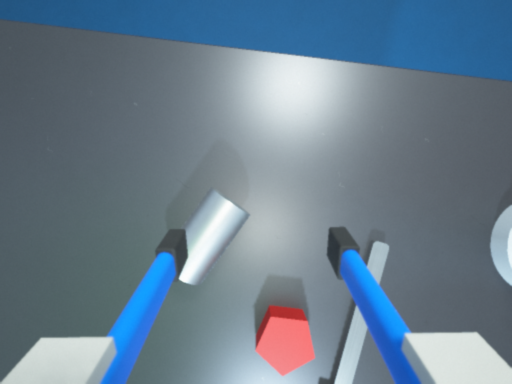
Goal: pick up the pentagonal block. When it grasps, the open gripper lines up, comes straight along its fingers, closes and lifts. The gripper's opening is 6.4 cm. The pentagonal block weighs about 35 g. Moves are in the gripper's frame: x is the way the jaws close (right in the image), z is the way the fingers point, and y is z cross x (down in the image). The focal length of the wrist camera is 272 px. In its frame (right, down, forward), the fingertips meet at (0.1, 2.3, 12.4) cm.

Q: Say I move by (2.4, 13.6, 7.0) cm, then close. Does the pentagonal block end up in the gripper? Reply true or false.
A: true
